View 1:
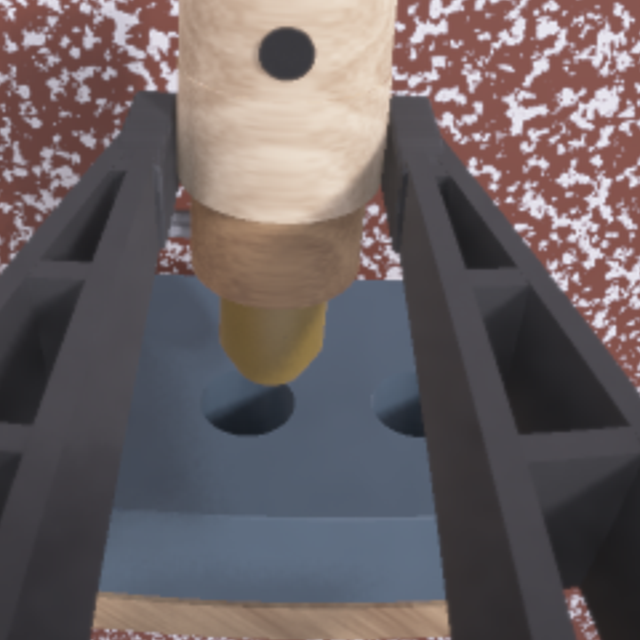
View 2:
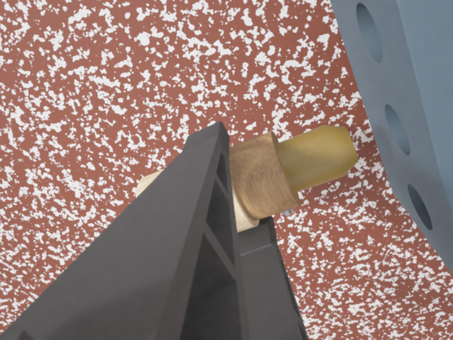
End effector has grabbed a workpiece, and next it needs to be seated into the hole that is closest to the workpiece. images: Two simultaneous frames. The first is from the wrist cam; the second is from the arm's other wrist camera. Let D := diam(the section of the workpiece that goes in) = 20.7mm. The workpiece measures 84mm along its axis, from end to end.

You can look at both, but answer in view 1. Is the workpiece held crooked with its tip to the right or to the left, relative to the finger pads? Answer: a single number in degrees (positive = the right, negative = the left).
-2
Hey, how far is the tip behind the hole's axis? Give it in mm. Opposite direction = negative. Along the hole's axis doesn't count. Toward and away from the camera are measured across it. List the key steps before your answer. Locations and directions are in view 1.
View 1: tip at [269, 362], hole at [247, 401]
View 2: tip at [351, 144], hole at [397, 129]
Let g be the gap along the axis, d the offset away from view 1's camera, and s the offset to the right in view 1
s ≈ 4.7 mm
In view 1 it looks 8.1 mm out along the axis: 0.7 g + 0.72 d - 0.01 s = 8.1
In view 2 it looks 15.9 mm out along the axis: 0.98 g + 0.19 d - 0.1 s = 15.9
Solving: g = 17.9 mm, d = -6.1 mm
Answer: -6.1
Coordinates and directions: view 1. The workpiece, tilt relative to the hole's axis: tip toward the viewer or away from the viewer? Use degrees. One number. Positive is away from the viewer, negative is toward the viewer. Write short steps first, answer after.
If it were straight, the workpiece would be seen about 47° from end-on
It's seen about 49° from end-on
Its tail end leans 49 - 47 = 2° away from the viewer, so its tip points toward the viewer
Answer: -2
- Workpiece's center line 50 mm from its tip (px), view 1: [281, 142]
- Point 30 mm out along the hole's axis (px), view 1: [248, 298]
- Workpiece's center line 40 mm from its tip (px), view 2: [252, 180]
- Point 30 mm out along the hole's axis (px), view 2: [321, 159]
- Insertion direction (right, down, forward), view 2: [0.90, -0.37, -0.23]
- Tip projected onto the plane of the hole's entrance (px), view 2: [400, 124]
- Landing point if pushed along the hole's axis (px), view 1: [268, 421]
